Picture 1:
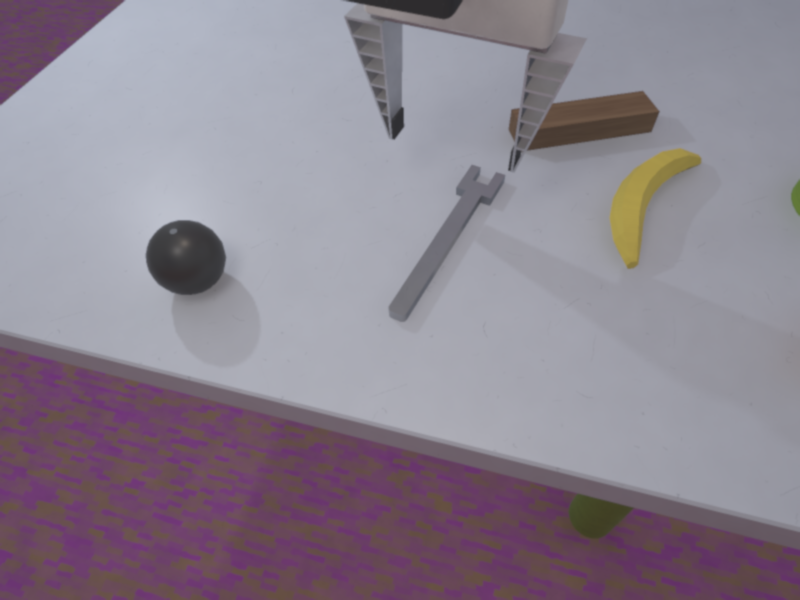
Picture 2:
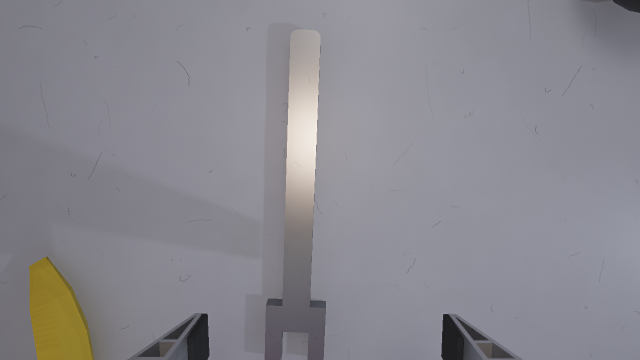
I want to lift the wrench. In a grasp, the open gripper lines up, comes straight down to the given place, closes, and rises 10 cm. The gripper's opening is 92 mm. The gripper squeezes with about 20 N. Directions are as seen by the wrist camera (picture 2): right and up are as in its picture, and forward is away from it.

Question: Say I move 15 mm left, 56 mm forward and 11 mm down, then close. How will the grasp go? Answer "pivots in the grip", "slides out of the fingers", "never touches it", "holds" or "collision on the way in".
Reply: holds

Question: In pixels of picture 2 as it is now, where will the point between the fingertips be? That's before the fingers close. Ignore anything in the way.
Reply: (295, 314)

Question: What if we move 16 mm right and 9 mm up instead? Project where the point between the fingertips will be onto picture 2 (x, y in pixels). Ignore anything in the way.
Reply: (364, 312)

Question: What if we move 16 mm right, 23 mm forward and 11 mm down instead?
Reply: (359, 339)
